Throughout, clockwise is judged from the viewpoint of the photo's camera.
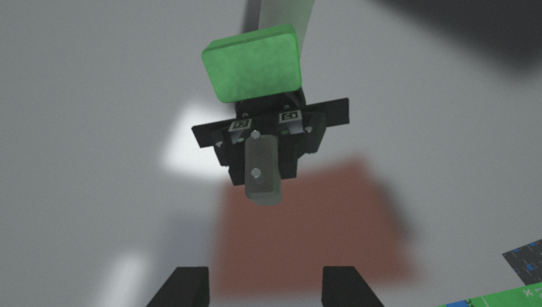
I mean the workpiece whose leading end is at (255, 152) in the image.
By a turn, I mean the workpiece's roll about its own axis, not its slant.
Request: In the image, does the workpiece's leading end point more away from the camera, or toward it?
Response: Toward
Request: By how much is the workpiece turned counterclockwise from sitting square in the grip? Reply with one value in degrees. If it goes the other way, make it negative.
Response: -3
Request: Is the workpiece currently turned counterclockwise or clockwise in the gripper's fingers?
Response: Clockwise
